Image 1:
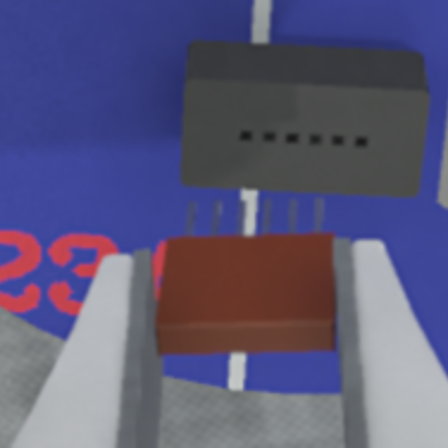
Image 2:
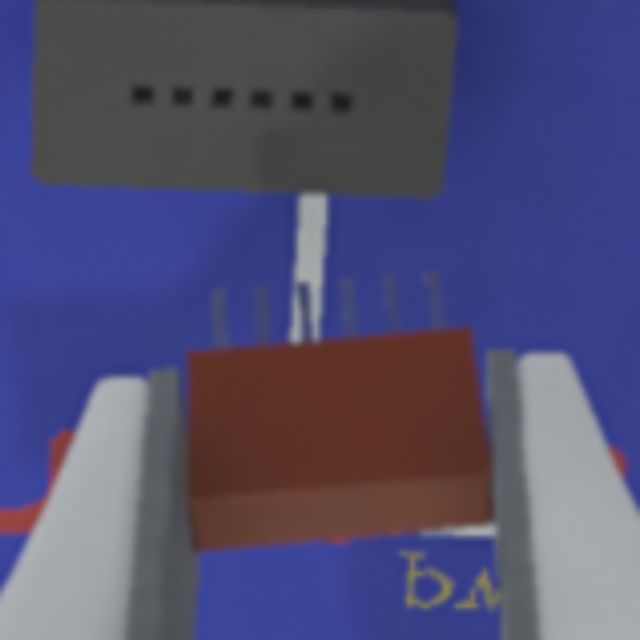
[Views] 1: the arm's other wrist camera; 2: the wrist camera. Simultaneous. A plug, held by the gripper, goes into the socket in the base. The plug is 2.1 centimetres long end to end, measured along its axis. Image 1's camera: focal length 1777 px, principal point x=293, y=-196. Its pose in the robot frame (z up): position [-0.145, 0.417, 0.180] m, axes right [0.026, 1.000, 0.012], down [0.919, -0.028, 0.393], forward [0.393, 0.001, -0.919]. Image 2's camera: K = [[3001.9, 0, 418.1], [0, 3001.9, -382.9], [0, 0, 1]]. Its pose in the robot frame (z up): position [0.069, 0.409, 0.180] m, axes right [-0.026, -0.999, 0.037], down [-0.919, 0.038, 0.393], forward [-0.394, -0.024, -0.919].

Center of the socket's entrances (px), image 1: x=303, y=139
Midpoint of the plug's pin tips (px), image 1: x=255, y=202
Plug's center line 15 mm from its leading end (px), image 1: x=248, y=299
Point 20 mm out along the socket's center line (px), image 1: x=307, y=253
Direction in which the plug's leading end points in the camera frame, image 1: [0.03, -0.39, 0.92]
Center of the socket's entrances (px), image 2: x=242, y=99
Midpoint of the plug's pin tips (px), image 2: x=325, y=285
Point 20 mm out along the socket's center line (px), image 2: x=236, y=287
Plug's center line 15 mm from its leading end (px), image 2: x=337, y=448
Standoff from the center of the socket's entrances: 16 mm
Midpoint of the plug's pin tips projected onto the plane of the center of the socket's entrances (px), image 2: x=323, y=138
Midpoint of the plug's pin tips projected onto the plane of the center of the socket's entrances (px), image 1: x=256, y=116

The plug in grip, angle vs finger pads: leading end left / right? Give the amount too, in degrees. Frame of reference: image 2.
2.8° left

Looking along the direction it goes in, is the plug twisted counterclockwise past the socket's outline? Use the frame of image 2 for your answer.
Yes.

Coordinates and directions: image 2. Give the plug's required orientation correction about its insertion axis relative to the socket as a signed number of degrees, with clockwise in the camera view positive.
6.8°

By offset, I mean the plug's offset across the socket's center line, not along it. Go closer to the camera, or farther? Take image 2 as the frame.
Closer.

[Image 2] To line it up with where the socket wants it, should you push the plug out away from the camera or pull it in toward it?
Pull in

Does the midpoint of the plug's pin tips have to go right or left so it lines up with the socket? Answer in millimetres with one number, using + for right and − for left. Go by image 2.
-5

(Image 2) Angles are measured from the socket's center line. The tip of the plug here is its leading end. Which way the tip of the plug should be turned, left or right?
It should be turned to the right.

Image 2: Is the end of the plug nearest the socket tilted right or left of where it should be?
left

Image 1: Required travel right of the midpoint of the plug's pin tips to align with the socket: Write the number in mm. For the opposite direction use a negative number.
5
